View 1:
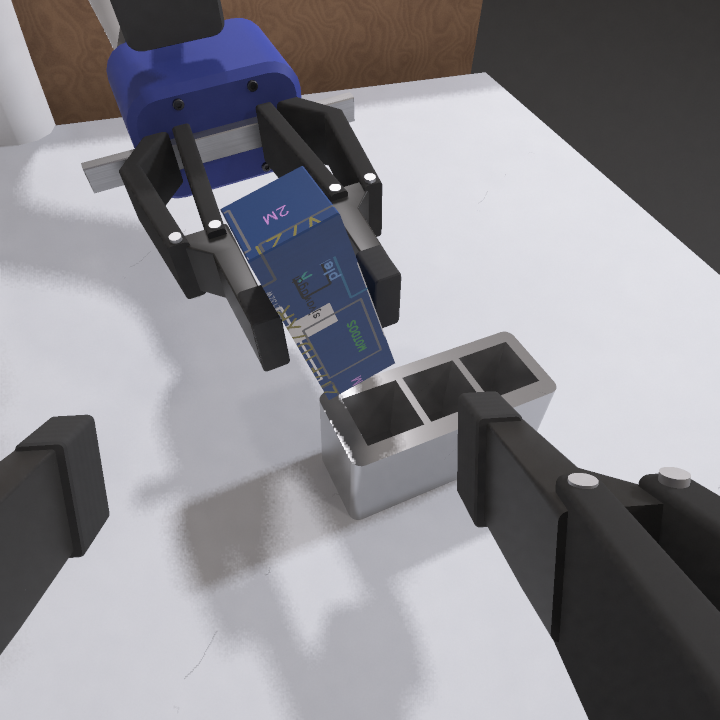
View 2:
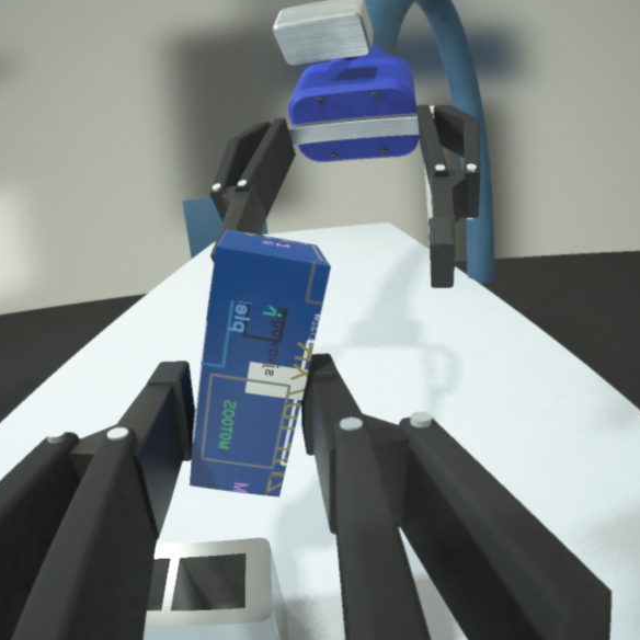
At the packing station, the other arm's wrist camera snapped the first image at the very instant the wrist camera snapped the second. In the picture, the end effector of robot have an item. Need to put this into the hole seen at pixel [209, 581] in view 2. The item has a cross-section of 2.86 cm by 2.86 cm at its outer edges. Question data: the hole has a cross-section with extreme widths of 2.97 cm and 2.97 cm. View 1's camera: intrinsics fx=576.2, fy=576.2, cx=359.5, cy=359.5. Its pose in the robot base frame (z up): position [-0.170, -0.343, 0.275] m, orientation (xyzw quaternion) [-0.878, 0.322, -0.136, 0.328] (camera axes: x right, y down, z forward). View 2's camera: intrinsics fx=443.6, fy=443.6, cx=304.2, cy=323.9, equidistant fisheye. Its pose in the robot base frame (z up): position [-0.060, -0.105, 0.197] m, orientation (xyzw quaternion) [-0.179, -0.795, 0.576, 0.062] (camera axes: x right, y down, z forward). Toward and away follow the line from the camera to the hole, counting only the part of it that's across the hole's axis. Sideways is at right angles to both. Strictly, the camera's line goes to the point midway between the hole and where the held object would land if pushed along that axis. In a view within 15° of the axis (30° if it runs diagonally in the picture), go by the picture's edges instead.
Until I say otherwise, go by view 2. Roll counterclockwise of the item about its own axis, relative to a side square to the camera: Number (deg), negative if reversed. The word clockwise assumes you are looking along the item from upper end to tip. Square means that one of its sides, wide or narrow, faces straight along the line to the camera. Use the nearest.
+3
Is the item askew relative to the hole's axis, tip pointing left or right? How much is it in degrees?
Left, 16°
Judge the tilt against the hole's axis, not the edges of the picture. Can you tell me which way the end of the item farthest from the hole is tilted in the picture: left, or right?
Right
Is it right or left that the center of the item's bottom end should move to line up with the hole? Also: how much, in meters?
Left, 0.0224 m
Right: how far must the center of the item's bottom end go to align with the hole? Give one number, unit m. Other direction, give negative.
-0.0224
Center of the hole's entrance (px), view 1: (382, 411)
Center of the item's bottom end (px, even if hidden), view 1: (347, 357)
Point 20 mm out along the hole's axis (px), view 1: (384, 385)
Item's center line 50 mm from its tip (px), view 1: (305, 269)
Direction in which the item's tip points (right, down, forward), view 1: [0.25, 0.56, 0.79]
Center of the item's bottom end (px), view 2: (236, 465)
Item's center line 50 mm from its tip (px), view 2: (258, 329)
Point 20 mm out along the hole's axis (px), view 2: (197, 550)
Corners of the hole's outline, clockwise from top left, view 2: (179, 557), (246, 552), (245, 608), (170, 611)
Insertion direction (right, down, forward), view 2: [0.11, 0.94, 0.33]
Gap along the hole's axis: 0.0547 m
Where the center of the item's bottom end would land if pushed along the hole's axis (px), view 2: (262, 567)
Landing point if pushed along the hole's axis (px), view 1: (345, 435)
